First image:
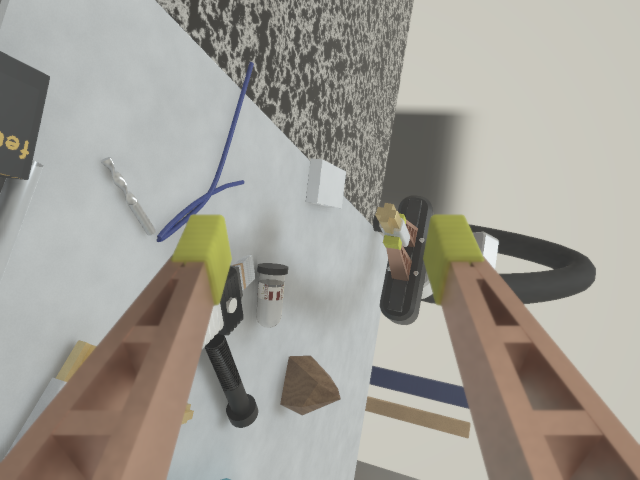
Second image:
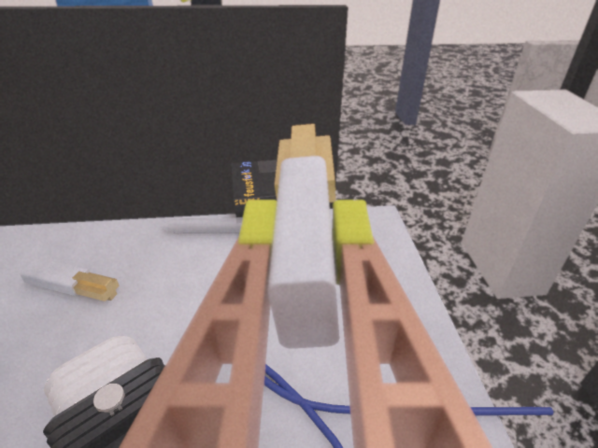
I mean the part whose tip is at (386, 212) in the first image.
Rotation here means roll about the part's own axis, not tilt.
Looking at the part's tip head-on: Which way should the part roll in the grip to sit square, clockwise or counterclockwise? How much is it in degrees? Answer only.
6 deg counterclockwise
